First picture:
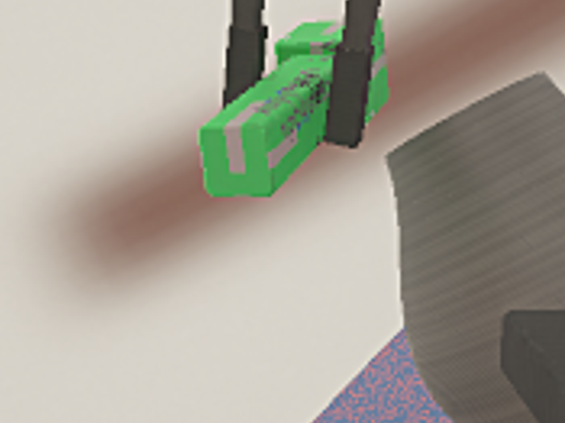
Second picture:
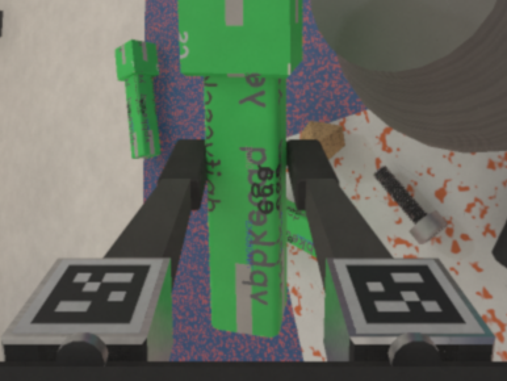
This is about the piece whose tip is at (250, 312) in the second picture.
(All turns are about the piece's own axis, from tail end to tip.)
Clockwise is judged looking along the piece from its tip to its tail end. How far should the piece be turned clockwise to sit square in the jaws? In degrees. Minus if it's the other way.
13
